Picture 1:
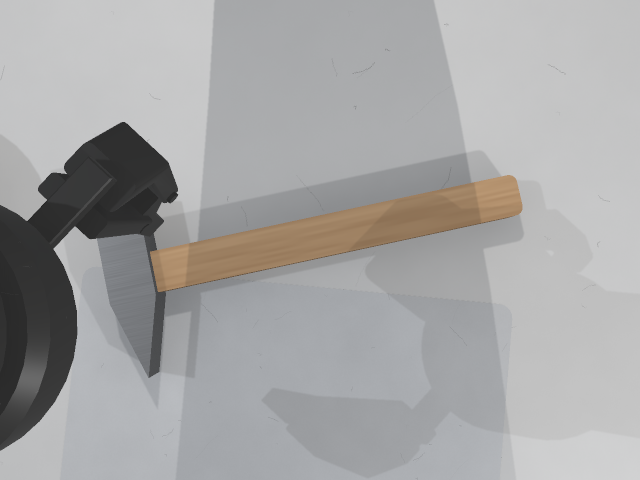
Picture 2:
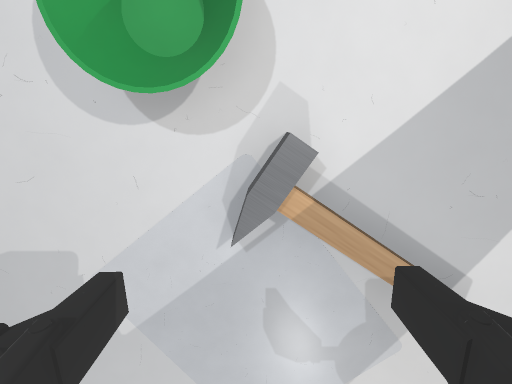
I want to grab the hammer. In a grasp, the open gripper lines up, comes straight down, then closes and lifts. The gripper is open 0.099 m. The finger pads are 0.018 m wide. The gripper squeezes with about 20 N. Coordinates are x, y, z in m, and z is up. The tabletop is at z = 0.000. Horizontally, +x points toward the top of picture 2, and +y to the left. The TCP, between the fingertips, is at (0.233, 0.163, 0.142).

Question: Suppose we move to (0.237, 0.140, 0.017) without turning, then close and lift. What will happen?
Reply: It's held firmly, and lifts cleanly.

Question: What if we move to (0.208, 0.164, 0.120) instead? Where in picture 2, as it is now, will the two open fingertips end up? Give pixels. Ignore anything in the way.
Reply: (151, 309) and (359, 305)
